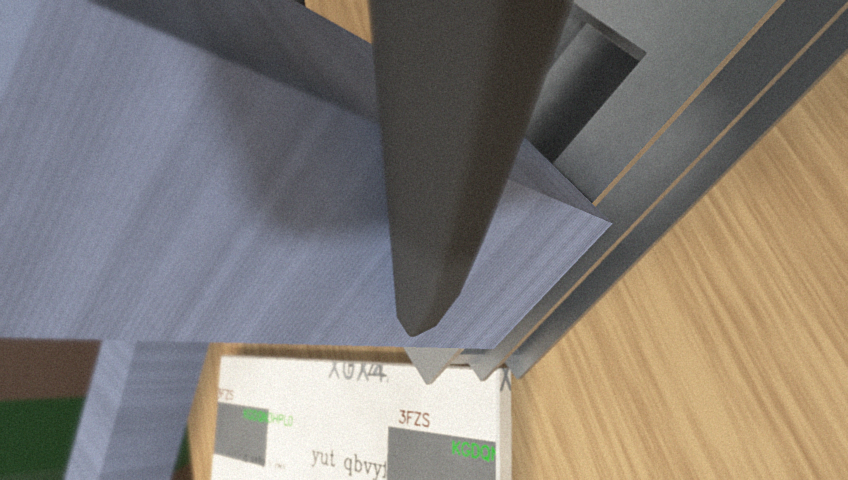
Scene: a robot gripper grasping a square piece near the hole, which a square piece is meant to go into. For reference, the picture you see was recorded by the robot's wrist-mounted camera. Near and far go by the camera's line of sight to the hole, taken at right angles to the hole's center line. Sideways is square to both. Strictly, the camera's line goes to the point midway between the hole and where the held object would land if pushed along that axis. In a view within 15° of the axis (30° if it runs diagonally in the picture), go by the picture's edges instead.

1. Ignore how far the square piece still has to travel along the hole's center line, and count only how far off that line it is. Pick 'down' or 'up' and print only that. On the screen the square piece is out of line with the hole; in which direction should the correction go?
up
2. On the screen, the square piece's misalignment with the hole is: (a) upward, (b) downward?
(b) downward
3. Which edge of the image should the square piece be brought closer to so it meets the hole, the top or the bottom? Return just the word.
top
